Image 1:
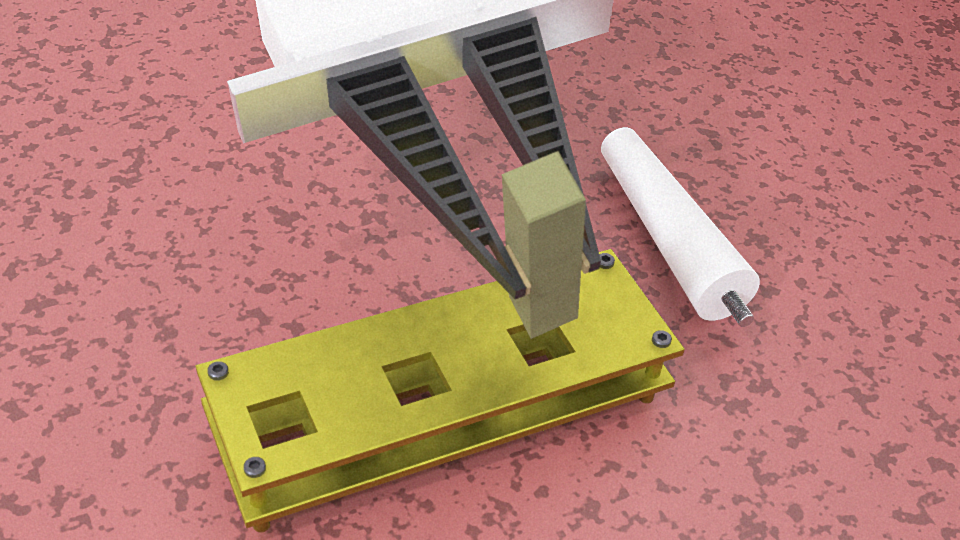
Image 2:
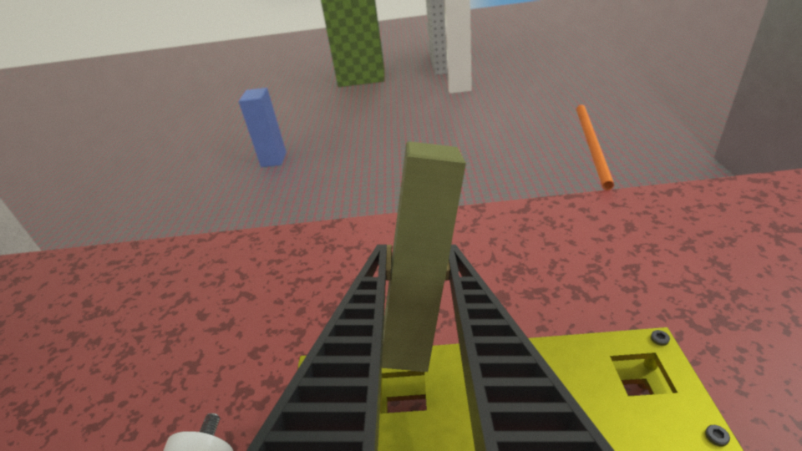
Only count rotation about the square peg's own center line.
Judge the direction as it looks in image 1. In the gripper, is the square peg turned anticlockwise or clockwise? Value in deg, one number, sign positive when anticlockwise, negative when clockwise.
1
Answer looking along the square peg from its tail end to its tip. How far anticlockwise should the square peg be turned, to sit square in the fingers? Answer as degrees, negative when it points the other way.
-1
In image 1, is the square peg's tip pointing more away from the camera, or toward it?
Away
